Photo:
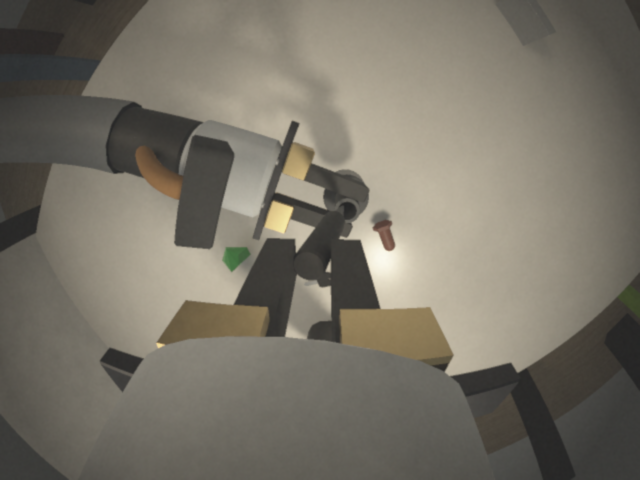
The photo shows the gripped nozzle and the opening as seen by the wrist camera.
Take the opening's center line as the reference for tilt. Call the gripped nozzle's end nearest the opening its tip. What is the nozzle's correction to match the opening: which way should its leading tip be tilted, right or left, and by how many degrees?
Left, 8 degrees
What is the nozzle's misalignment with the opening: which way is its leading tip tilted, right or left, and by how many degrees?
Right, 8 degrees
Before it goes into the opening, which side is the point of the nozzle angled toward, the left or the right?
It's angled toward the right.
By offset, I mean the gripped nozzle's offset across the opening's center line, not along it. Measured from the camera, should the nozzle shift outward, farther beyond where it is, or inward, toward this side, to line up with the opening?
Outward
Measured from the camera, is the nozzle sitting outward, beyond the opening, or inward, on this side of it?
Inward
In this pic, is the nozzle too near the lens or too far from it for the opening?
Too near
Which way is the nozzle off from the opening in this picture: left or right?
left
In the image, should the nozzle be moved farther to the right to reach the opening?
Yes
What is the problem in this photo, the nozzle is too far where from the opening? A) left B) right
A
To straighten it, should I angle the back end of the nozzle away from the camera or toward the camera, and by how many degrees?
Away from the camera, 3 degrees
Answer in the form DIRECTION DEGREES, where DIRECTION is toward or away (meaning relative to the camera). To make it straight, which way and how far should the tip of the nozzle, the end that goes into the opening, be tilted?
toward 3
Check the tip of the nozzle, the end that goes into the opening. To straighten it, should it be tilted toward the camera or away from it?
Toward the camera
